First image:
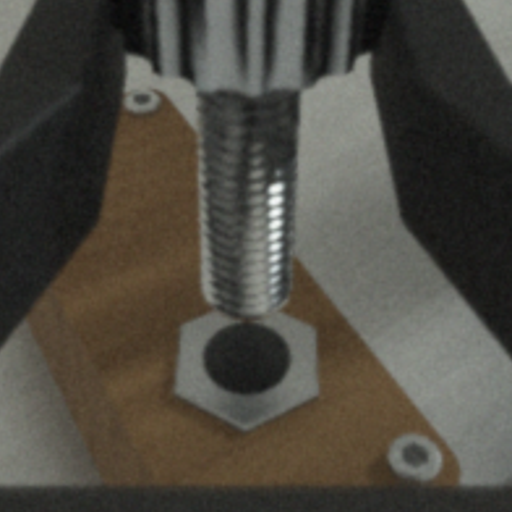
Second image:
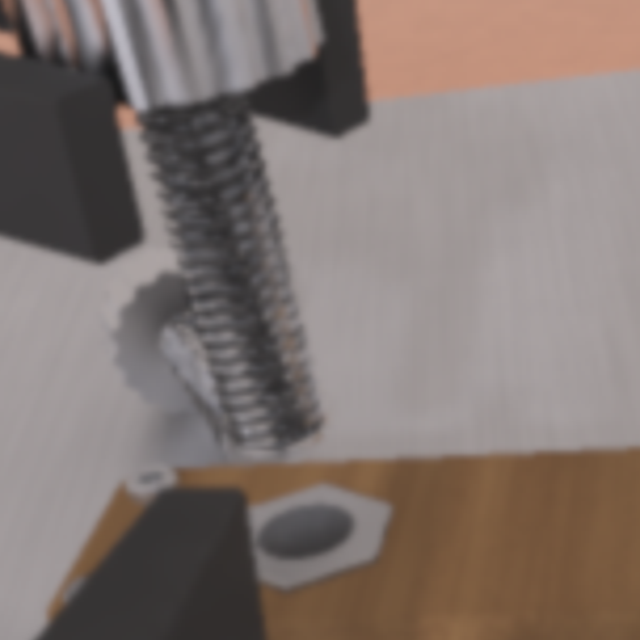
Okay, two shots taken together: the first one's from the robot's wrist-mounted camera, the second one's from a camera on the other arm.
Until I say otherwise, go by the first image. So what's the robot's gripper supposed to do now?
It's lined up and straight, so slide it straight in.
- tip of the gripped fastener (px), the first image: (246, 287)
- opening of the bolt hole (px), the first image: (246, 357)
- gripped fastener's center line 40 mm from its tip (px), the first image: (249, 32)
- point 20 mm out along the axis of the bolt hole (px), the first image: (247, 254)
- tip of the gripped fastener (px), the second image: (280, 433)
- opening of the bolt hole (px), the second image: (305, 531)
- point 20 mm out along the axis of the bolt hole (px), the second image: (268, 387)
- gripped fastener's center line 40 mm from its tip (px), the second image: (186, 88)
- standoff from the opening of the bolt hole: 14 mm
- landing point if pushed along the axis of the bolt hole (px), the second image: (306, 531)
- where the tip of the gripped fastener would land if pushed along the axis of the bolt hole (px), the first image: (246, 356)
